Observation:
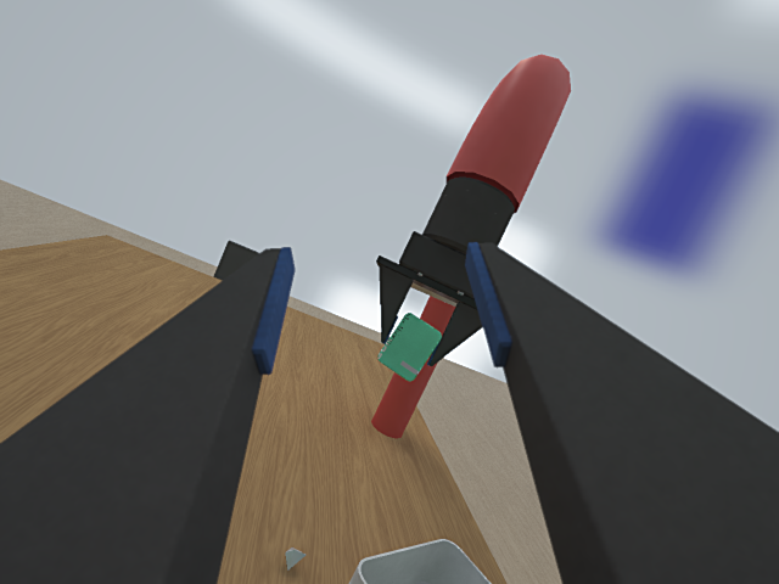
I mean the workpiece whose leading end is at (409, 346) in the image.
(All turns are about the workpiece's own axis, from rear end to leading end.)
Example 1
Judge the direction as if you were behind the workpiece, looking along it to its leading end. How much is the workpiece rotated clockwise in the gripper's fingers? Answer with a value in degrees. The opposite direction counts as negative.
-8
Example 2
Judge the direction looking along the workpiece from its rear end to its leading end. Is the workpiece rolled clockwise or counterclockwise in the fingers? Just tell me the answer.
counterclockwise
